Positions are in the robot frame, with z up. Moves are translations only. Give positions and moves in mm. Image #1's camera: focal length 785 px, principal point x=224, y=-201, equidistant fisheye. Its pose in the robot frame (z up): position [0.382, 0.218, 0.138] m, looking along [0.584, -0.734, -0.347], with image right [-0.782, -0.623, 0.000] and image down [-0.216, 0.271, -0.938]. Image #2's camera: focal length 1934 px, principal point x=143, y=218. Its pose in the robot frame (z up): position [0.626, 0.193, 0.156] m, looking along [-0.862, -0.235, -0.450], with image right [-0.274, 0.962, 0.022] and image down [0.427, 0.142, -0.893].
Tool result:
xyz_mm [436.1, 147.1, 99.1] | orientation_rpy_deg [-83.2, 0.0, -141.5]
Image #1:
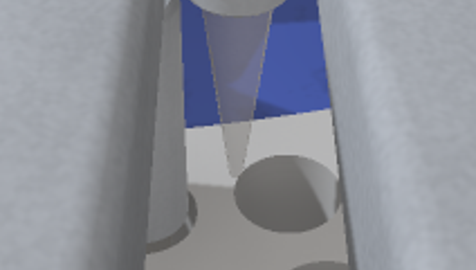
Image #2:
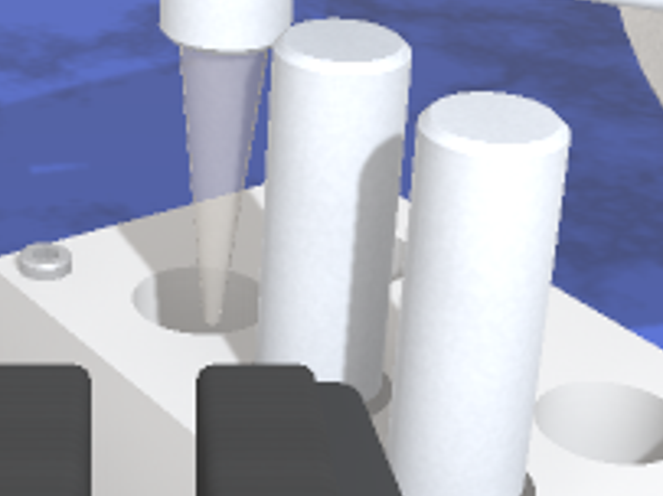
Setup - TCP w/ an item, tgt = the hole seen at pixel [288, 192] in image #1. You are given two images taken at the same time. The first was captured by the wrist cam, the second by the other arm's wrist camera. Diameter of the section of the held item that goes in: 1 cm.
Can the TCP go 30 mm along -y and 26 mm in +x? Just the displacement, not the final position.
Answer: [26.0, -30.0, 0.0]
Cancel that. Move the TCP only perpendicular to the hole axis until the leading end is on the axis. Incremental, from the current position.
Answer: [-8.0, -3.1, 0.0]
